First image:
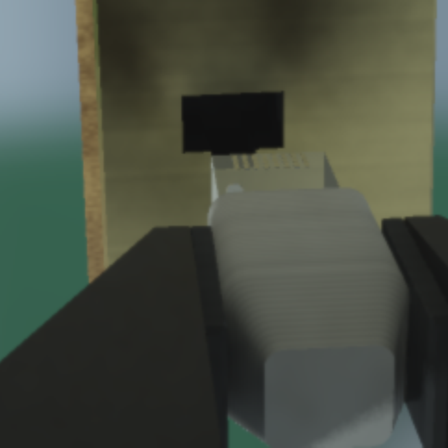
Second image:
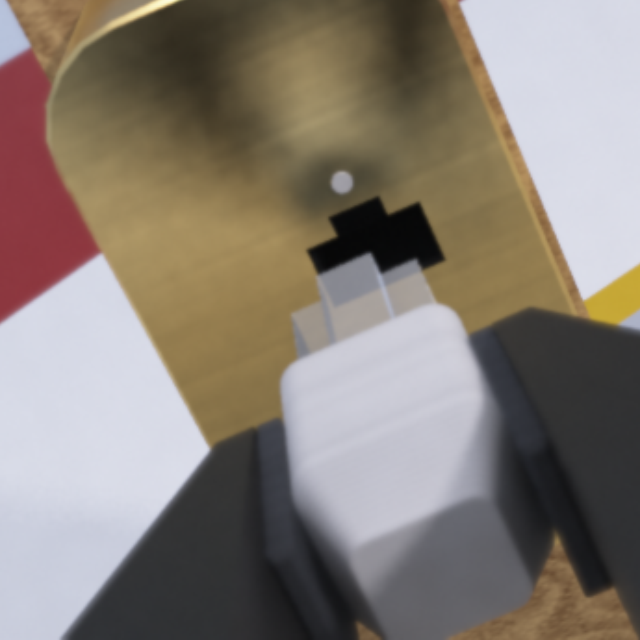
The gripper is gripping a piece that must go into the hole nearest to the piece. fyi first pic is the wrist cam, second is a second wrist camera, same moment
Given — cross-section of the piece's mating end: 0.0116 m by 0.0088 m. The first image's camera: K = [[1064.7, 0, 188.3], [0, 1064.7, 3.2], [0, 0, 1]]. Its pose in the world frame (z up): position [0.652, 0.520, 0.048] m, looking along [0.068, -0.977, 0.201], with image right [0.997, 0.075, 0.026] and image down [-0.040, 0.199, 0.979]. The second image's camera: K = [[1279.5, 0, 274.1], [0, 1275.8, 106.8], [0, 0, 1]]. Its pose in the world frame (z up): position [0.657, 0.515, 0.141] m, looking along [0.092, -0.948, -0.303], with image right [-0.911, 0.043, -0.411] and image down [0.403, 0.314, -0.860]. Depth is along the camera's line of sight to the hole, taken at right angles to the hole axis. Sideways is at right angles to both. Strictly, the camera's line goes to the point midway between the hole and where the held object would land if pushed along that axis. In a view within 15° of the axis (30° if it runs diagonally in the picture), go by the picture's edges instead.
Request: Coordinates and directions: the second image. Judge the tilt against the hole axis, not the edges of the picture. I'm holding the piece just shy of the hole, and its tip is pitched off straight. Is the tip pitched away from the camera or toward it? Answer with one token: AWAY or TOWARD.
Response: AWAY
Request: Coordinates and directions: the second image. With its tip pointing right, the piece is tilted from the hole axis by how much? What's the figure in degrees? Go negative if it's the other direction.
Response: -1.1
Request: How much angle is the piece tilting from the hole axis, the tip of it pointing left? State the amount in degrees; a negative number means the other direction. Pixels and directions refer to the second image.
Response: 1.1
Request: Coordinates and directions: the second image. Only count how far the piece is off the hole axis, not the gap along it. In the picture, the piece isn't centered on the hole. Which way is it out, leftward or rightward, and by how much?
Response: Leftward, 2.1 mm
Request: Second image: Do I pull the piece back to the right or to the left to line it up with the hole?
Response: right
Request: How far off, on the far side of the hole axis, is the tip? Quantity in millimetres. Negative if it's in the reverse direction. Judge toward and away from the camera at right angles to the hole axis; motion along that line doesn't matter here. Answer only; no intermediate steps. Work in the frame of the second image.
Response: -1.5
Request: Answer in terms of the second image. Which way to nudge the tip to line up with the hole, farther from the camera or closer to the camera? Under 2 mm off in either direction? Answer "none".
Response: none
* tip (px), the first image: [267, 182]
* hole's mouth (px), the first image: [233, 122]
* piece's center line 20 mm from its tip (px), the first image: [295, 279]
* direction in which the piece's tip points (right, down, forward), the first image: [-0.05, -0.25, 0.97]
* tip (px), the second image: [368, 317]
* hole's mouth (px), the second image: [376, 255]
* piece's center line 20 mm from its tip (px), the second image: [401, 433]
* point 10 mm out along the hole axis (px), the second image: [389, 302]
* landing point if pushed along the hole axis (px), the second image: [351, 246]
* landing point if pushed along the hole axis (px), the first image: [249, 136]
